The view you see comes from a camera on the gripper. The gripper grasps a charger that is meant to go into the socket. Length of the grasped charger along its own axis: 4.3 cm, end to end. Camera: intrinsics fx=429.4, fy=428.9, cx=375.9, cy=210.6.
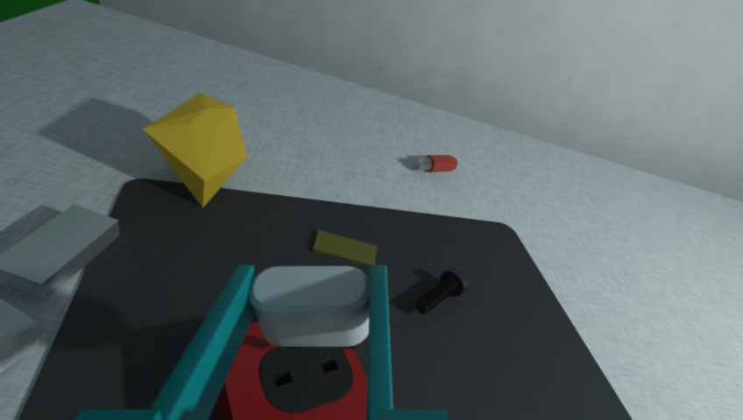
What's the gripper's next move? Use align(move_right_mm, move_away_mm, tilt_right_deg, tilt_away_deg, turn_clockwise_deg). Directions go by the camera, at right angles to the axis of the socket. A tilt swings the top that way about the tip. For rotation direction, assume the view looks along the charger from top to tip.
align(-1.6, -2.1, 15, 12, -25)
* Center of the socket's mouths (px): [307, 372]
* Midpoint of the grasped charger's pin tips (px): [321, 344]
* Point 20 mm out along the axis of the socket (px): [316, 346]
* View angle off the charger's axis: 28°
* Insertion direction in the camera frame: [-0.29, 0.76, 0.58]
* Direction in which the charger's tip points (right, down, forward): [0.00, 0.70, 0.71]
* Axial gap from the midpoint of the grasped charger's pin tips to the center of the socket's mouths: 1.92 cm
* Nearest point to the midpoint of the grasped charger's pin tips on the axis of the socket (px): [316, 347]
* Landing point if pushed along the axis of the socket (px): [311, 369]
